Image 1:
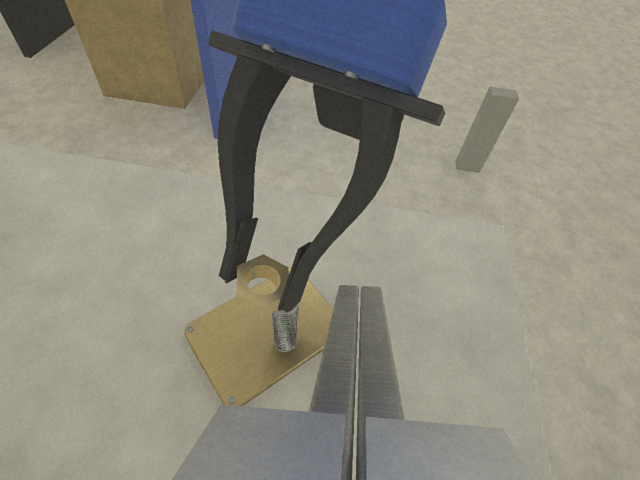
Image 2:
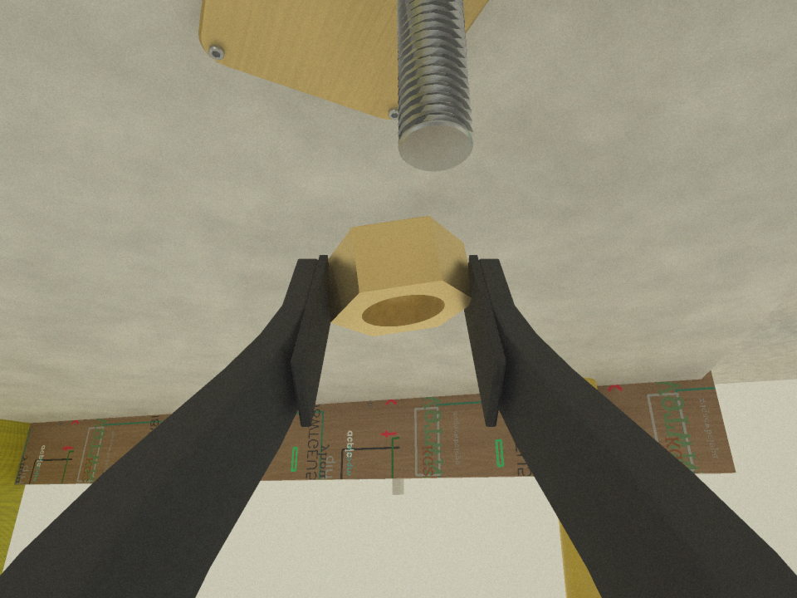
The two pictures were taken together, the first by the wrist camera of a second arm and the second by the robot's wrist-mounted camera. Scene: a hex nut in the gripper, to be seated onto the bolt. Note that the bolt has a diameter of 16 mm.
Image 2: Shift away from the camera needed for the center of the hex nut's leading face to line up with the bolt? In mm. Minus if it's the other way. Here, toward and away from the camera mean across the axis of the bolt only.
-9.7

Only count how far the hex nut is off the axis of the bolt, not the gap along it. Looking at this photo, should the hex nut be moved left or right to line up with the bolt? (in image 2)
It should be moved right.

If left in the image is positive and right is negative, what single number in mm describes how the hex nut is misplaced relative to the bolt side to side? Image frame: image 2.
+9.0 mm

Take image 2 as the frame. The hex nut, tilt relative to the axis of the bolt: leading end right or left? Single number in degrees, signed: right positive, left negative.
-8

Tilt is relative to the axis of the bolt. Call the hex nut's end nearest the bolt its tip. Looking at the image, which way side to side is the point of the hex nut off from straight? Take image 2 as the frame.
Left

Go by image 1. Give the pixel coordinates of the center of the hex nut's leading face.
(261, 291)

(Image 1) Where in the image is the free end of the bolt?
(285, 301)

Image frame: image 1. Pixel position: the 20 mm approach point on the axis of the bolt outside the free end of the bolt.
(285, 283)

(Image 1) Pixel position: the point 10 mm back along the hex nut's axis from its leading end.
(262, 282)

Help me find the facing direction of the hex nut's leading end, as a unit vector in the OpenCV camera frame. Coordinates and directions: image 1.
[-0.19, 0.55, 0.81]

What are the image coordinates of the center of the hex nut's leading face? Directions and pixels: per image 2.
(394, 252)

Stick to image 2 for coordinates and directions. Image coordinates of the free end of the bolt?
(435, 149)

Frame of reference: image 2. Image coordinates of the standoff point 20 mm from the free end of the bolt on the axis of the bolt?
(438, 235)

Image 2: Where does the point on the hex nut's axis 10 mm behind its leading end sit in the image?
(400, 295)

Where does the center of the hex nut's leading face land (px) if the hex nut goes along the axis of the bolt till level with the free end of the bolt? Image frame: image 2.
(394, 179)

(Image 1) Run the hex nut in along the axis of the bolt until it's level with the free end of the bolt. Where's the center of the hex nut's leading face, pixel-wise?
(262, 308)

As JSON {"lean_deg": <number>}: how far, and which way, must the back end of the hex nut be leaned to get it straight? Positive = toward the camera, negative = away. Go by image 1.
{"lean_deg": -4}

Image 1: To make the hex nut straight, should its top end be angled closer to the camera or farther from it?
It should be angled farther from the camera.

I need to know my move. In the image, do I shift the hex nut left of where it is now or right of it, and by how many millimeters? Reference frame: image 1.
Right of it, 12.8 mm

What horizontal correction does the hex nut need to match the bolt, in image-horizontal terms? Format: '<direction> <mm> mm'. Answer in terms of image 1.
right 12.8 mm
